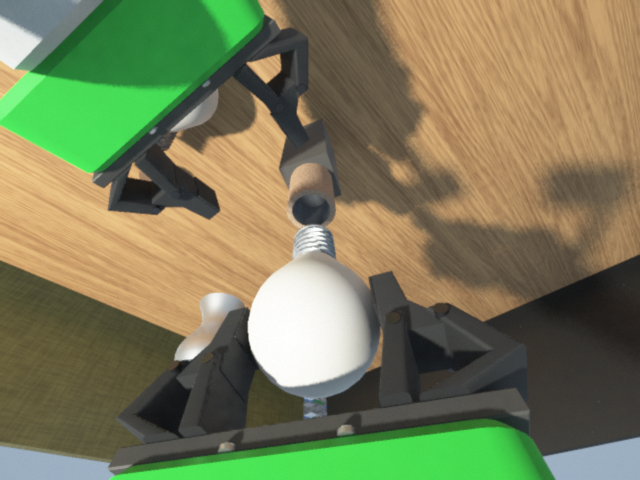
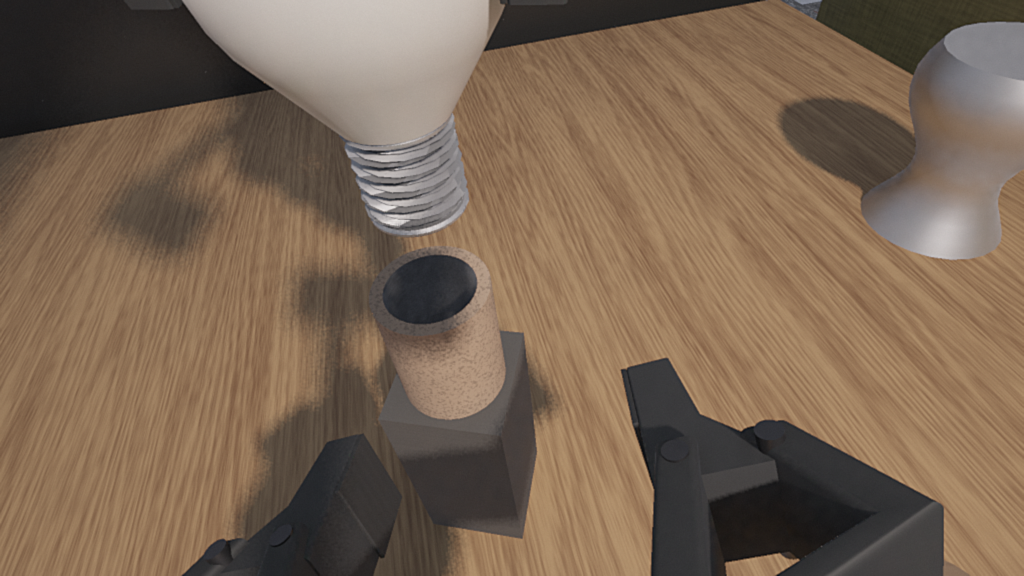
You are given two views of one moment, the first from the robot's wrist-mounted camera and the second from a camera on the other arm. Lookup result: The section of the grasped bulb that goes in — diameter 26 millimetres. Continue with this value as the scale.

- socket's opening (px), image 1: (311, 211)
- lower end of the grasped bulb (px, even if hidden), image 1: (314, 239)
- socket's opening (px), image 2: (430, 287)
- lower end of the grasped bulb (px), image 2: (419, 206)
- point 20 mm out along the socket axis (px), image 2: (414, 233)
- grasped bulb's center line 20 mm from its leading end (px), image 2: (401, 137)
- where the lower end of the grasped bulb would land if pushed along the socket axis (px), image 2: (437, 272)
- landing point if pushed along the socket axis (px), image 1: (313, 217)

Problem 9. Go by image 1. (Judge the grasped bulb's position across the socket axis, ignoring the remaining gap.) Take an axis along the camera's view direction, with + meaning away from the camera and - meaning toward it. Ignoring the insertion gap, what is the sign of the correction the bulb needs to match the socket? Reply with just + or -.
-

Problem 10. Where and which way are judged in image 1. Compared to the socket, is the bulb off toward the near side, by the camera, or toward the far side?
Toward the far side, 5.7 mm.
